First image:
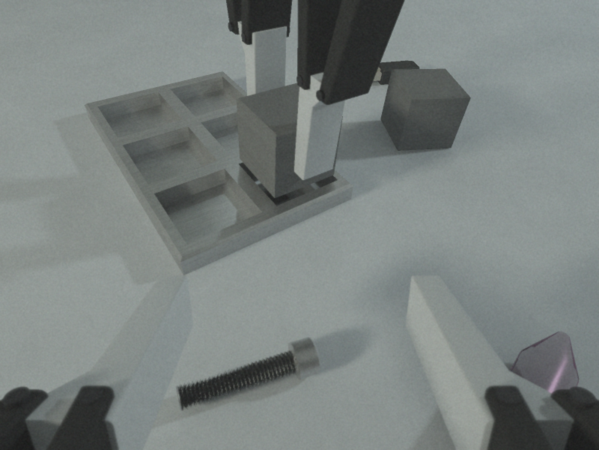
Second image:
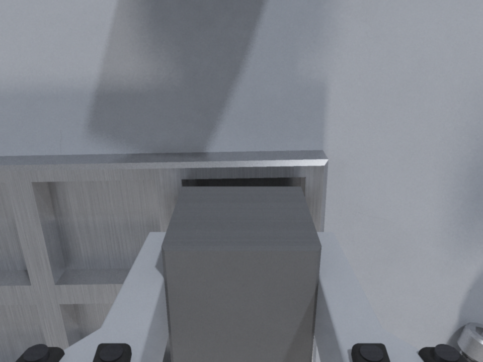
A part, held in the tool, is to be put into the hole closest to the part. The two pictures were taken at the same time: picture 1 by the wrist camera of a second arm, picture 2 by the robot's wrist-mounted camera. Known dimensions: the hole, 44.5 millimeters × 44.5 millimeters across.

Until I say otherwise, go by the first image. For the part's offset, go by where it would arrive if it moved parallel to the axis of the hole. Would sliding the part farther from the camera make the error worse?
Yes

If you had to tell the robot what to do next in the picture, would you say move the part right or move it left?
I'd say move it right.

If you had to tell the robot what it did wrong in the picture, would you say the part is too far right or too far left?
I'd say it's too far left.

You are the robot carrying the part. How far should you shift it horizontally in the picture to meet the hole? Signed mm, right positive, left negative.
+1 mm
